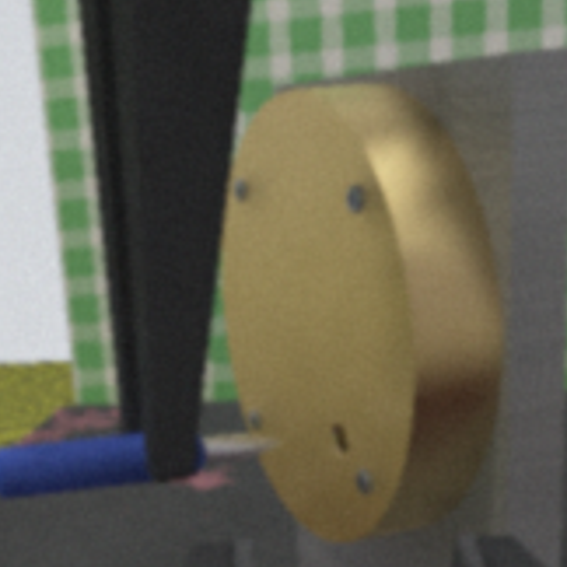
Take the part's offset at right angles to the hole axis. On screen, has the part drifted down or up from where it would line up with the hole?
Up
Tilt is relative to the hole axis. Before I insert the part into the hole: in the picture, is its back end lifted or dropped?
Lifted
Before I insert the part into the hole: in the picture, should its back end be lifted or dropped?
Dropped
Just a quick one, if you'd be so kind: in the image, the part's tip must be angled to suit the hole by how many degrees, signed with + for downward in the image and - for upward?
-3°
